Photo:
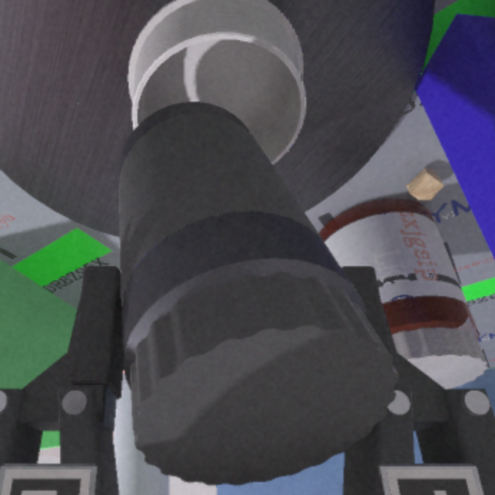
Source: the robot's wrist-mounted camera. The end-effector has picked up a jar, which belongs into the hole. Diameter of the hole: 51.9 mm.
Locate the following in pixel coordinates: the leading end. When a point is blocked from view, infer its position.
(189, 174)

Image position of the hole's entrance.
(218, 122)

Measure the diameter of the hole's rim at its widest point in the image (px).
165

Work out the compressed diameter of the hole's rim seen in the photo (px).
141

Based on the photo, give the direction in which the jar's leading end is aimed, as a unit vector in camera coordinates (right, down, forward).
[-0.14, -0.65, 0.74]

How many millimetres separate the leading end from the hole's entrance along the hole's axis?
8.6 mm

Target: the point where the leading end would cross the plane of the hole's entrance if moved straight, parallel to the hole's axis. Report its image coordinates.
(188, 156)

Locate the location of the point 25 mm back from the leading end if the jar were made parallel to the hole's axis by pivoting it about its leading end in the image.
(191, 232)

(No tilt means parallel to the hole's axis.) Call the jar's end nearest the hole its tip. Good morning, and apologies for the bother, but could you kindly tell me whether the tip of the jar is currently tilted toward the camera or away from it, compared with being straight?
Away

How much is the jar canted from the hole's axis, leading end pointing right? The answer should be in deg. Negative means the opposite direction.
-8

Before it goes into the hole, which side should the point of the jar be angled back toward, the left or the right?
It should be angled back toward the right.

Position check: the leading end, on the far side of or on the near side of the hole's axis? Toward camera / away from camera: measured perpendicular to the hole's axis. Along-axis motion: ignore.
far side

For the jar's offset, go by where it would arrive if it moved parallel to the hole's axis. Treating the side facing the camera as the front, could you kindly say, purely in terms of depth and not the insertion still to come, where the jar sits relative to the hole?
Behind it

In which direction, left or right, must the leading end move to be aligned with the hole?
right

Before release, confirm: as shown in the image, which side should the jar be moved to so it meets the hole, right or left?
Right
